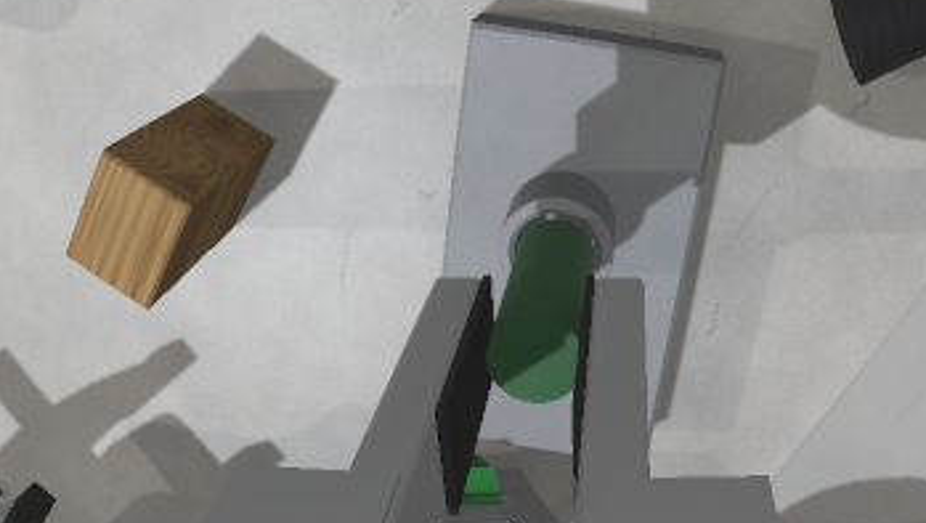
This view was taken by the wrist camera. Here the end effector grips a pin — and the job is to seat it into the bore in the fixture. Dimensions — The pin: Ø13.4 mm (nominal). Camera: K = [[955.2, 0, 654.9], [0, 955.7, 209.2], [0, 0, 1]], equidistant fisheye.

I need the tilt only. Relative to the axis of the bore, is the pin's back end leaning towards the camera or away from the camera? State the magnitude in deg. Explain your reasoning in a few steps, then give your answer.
If it were straight, the pin would be seen about 23° from end-on
It's seen about 23° from end-on
Its back end leans 23 - 23 = 0°
Final answer: 0°
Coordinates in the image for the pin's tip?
(555, 256)
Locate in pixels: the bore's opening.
(555, 254)
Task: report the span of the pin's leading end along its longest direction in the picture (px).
78
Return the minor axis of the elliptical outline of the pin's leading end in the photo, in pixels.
72
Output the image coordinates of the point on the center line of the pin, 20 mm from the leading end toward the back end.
(546, 306)
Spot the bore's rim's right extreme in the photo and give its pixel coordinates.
(595, 262)
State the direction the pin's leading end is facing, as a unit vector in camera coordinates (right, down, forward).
[-0.02, -0.33, 0.94]
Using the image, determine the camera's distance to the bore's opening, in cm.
16.4 cm
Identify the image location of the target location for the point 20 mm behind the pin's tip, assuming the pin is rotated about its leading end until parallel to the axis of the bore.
(546, 306)
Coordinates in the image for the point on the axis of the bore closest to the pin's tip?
(554, 256)
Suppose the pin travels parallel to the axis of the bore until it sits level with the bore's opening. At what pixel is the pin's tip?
(556, 253)
